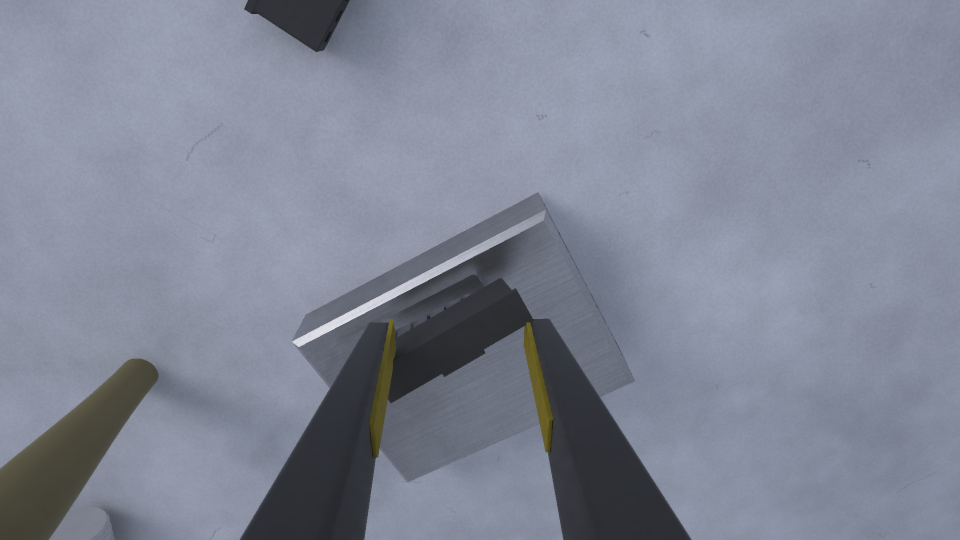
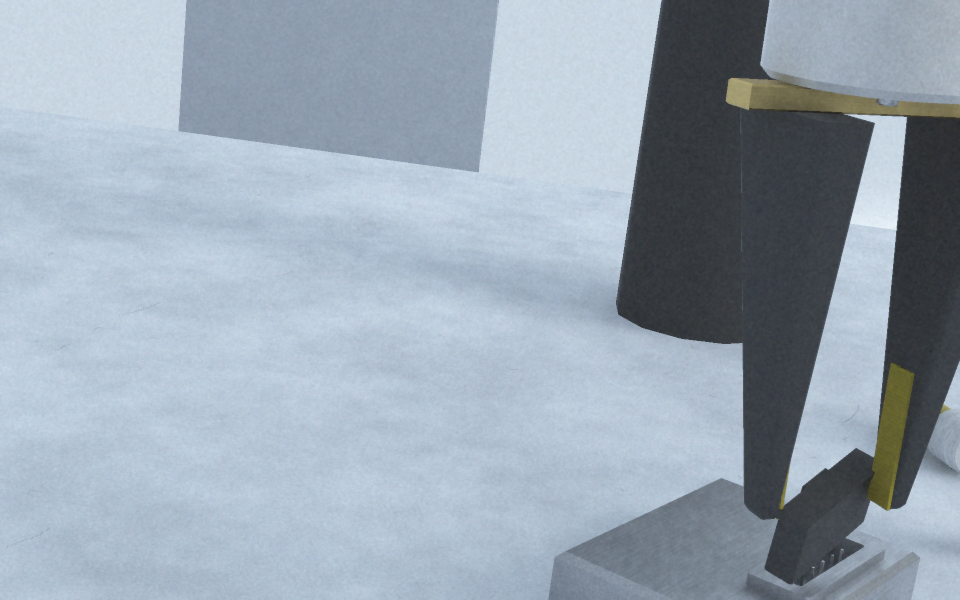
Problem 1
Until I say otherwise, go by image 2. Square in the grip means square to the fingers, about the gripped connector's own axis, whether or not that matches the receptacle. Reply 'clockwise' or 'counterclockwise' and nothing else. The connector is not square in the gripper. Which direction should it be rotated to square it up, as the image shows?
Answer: clockwise
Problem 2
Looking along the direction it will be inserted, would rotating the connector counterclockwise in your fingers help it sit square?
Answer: No
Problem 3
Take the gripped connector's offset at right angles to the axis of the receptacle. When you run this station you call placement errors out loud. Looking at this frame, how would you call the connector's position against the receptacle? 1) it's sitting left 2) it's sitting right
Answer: 1
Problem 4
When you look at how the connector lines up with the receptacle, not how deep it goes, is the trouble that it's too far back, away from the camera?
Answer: No
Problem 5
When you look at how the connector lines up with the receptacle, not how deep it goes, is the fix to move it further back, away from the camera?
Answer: Yes
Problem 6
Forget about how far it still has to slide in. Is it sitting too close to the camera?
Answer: Yes
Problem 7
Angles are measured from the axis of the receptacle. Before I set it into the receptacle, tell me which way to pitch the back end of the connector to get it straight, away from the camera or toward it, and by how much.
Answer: Away from the camera by 15°
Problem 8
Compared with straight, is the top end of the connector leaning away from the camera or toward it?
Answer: Toward
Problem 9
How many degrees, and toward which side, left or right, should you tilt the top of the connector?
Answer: 5 degrees, left
